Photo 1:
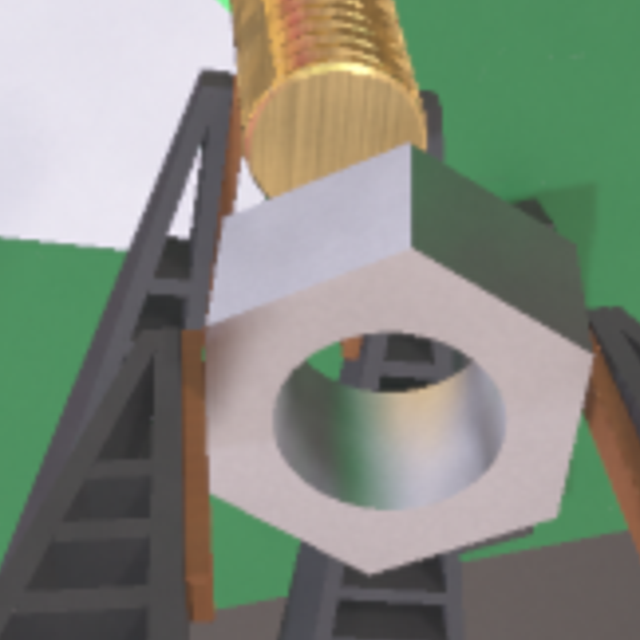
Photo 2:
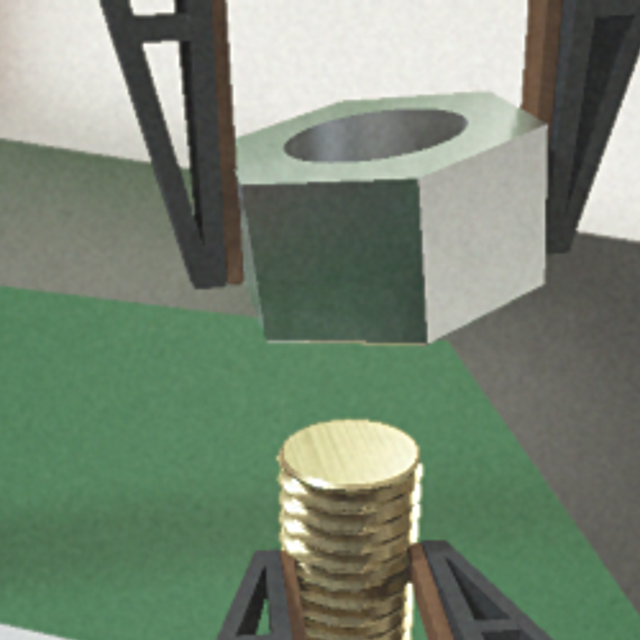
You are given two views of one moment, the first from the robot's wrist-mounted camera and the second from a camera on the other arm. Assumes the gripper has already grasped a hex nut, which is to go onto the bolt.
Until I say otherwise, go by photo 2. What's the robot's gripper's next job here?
Tilt the hex nut's tail end 6.8 deg to the right, pivoting on its leading end. Move the hex nut 4.0 mm to the left and 3.0 mm away from the viewer. Then guide it straight on.
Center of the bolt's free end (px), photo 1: (336, 148)
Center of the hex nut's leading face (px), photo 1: (389, 310)
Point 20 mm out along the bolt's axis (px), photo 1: (355, 254)
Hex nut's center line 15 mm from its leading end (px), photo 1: (388, 410)
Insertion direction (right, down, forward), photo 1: [-0.05, -0.63, 0.77]
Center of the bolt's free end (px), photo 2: (349, 450)
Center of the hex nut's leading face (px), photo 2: (386, 286)
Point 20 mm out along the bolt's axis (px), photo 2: (352, 307)
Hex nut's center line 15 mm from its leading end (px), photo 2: (375, 153)
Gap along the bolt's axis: 23.7 mm
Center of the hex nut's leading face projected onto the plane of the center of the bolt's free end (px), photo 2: (379, 462)
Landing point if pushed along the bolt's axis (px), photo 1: (363, 180)

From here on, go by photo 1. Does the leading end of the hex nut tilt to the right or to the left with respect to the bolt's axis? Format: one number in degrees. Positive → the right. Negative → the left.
6.8

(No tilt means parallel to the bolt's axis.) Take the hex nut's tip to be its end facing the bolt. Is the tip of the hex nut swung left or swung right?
It's swung right.

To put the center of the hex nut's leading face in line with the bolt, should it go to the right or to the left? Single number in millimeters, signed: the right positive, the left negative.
-2.2
